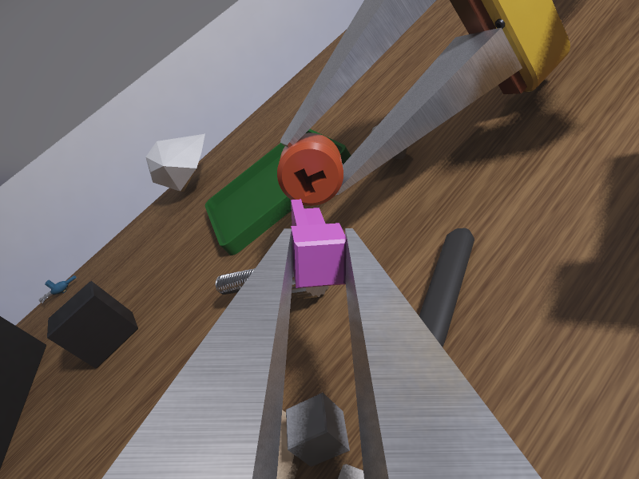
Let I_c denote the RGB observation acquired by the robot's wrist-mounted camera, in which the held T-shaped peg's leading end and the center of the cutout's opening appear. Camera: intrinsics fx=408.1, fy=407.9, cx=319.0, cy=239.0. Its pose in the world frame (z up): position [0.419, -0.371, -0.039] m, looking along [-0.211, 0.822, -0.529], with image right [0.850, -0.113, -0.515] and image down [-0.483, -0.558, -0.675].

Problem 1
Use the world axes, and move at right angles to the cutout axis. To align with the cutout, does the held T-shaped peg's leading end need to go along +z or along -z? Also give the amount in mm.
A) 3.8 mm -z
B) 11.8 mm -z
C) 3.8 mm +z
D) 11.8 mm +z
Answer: C
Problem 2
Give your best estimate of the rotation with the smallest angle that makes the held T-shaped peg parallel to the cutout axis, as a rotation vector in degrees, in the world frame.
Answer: [-1, -1, -8]
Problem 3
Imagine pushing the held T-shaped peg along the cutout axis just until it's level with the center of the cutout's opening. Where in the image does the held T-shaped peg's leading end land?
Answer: (306, 192)
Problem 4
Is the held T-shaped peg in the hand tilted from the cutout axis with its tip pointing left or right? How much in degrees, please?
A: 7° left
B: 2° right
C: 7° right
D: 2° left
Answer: A
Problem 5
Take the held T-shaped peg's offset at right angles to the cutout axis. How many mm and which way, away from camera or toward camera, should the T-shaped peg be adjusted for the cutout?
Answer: 6.2 mm toward the camera.
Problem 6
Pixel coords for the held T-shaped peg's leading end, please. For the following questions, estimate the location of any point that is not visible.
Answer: (305, 212)
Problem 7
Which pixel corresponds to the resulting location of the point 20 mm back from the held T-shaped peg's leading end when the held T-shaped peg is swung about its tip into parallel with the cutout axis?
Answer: (304, 234)
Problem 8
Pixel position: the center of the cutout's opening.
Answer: (312, 179)
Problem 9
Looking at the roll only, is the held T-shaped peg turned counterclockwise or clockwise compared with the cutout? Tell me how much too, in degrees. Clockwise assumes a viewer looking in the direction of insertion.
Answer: 24° clockwise
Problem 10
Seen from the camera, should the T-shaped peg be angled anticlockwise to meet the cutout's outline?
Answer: Yes
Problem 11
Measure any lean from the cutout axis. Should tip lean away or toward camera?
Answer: toward
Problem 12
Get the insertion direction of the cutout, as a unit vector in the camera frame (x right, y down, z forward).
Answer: [-0.01, -0.47, 0.88]
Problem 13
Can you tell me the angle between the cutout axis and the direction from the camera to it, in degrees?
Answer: 20
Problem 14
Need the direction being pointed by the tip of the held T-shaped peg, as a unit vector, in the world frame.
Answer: [-0.11, 0.99, -0.13]
